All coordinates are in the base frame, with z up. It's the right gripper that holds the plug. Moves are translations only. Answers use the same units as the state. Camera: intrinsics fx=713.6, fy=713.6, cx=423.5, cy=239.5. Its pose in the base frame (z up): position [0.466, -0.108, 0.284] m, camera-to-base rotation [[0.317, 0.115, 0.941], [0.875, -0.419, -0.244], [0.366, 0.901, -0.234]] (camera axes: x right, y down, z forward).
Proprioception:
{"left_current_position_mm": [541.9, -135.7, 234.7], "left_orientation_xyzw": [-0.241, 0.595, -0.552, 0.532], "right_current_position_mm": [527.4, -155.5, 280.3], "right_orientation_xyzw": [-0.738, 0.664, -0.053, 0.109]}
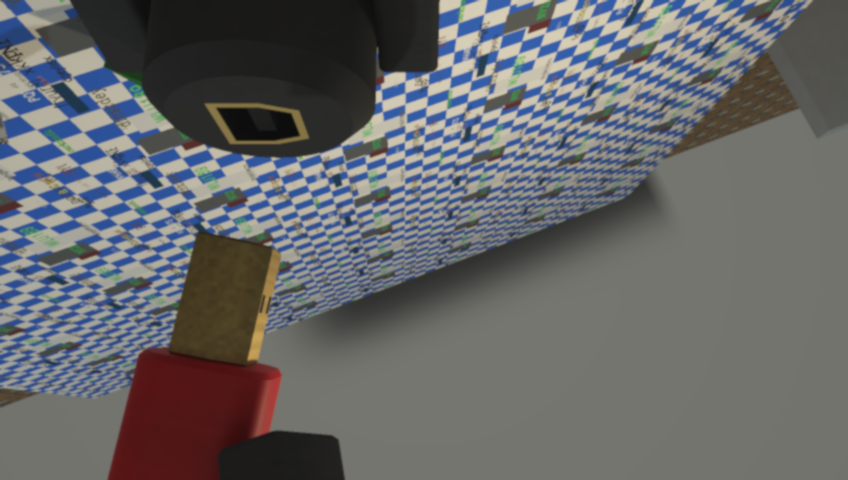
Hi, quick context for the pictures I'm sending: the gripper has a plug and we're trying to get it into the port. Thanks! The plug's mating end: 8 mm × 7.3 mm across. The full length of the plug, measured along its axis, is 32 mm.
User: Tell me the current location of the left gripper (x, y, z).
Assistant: [541.9, -135.7, 234.7]
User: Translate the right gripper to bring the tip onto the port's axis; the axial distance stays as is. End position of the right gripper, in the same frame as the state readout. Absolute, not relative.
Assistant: [530.8, -156.7, 280.4]
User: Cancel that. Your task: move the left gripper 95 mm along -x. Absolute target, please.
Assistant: [446.9, -135.7, 234.7]
